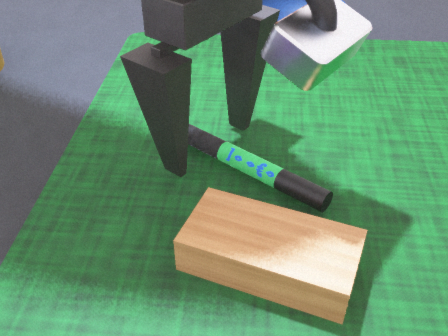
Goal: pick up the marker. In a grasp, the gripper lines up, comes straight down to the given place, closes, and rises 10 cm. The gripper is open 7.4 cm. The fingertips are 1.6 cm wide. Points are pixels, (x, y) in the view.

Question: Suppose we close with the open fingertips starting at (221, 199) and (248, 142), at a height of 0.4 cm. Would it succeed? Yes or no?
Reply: Yes
